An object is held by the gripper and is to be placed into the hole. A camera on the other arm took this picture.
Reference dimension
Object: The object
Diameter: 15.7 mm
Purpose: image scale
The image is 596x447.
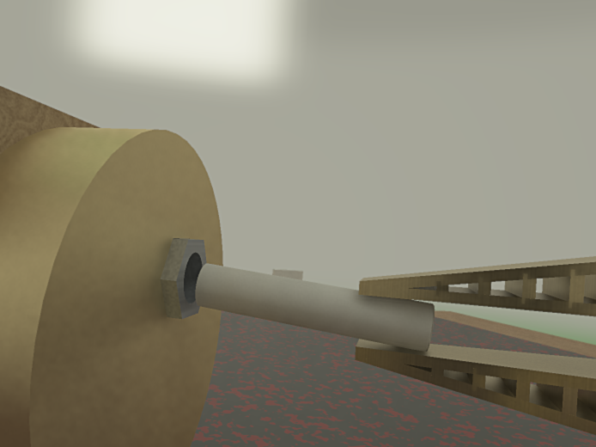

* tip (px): [203, 284]
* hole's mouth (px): [193, 277]
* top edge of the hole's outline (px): [196, 252]
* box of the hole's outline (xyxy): [183, 252, 202, 303]
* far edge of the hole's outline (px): [202, 279]
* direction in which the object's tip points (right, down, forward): [-0.95, -0.16, 0.27]
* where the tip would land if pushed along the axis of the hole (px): [196, 283]
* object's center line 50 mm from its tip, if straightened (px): [343, 300]
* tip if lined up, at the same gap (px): [201, 278]
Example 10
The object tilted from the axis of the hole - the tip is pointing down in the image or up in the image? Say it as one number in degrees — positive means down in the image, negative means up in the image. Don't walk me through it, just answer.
-4.3
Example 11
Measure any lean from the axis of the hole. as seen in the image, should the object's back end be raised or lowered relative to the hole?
it should be raised.
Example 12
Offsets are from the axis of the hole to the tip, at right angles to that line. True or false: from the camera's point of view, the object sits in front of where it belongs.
False
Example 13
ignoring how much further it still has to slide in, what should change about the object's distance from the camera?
make it closer
